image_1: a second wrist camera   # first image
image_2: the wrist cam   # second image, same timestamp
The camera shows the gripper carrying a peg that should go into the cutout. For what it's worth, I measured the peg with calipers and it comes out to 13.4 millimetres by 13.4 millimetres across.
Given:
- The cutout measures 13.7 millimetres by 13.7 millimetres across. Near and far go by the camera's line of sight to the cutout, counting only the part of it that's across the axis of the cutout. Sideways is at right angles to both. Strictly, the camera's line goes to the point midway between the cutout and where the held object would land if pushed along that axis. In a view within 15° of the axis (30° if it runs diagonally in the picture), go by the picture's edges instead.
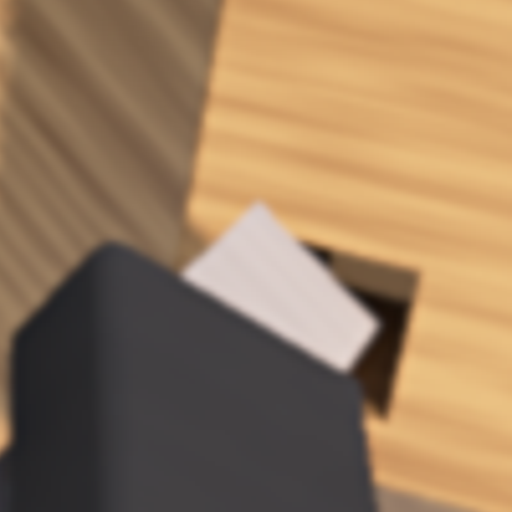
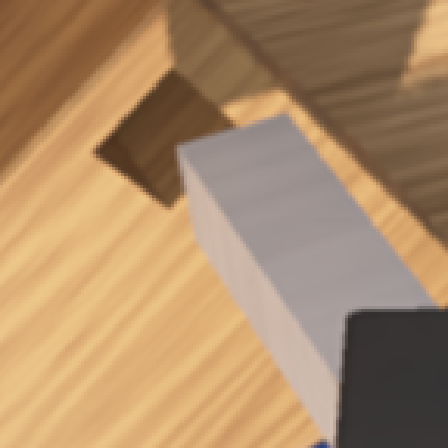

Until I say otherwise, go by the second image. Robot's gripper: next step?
Roll the peg 34° anticlockwise, as seen from its tail end. Shift the peg 4.0 mm to the left and 2.2 mm nearer to the camera. Then guide it straight in.
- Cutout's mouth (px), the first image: [326, 327]
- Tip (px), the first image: [259, 319]
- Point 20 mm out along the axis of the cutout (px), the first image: [258, 407]
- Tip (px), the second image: [239, 176]
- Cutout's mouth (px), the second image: [170, 141]
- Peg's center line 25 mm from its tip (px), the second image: [335, 310]
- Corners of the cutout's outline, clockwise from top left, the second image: [171, 66], [245, 131], [169, 210], [90, 152]
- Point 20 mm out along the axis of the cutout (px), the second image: [240, 235]
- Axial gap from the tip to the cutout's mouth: 9.7 mm
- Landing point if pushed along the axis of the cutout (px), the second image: [206, 133]
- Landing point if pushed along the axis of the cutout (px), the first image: [292, 284]
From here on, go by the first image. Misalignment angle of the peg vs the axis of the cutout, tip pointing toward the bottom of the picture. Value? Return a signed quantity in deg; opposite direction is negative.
1
